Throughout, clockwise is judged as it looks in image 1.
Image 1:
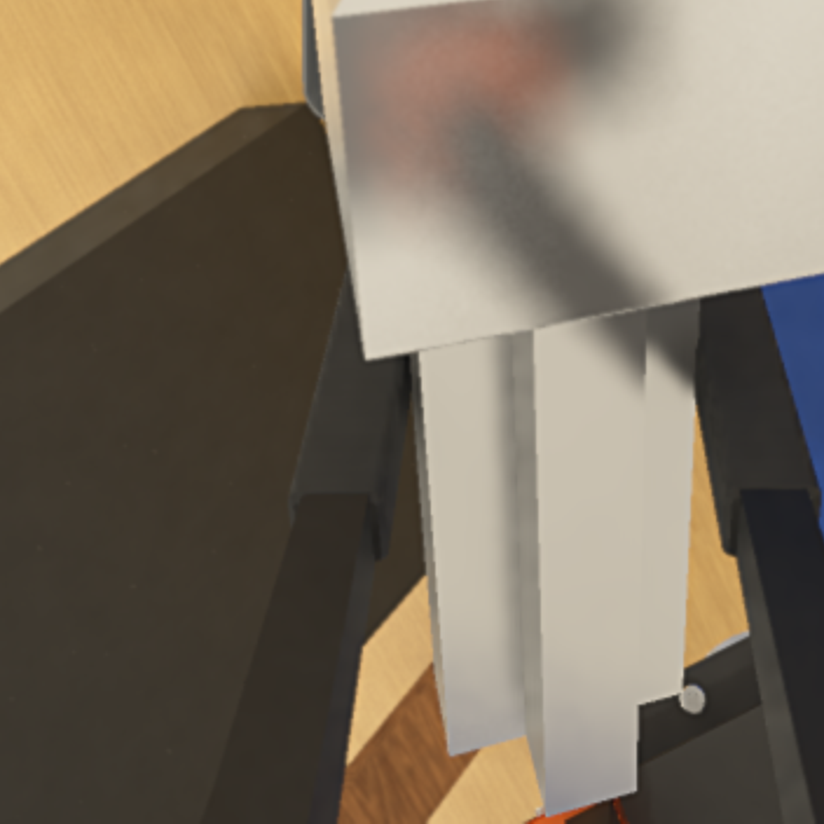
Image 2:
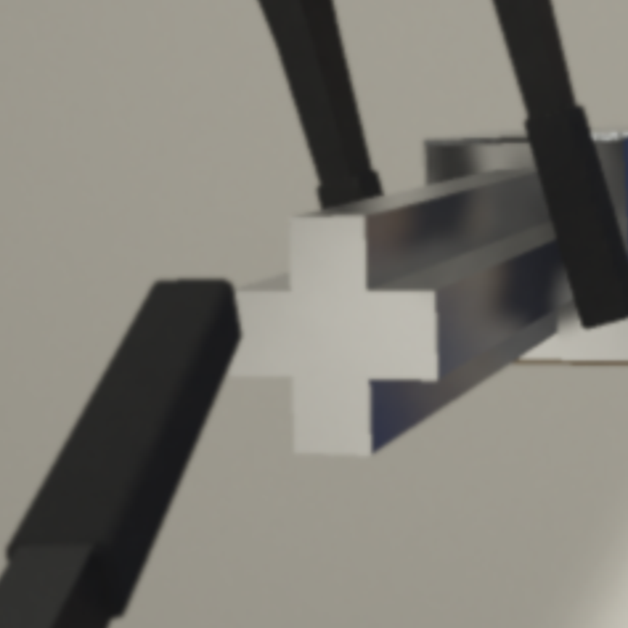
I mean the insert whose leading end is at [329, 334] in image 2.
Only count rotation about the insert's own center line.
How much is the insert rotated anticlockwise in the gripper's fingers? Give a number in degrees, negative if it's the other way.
15
